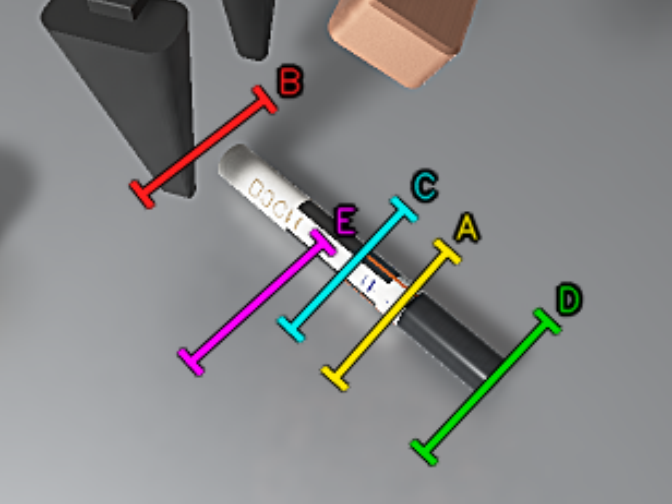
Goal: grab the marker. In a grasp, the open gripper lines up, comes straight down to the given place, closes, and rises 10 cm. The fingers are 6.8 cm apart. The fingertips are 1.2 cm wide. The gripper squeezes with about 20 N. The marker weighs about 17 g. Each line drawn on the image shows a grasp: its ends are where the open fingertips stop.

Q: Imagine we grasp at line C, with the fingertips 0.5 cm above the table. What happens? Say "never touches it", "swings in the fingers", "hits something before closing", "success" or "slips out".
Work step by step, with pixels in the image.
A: Open fingertips: (291, 329) and (404, 209)
Way in: clear.
The fingers overlap it by 1.1 cm from their tips.
Width at the pads: 1.6 cm
Once gripped, the pads press on it head-on.
Weight: about 17 g
Center of mass: (354, 261), 0.1 cm horizontally from the middle of where it's gripped
The pads can hold that.
Answer: success
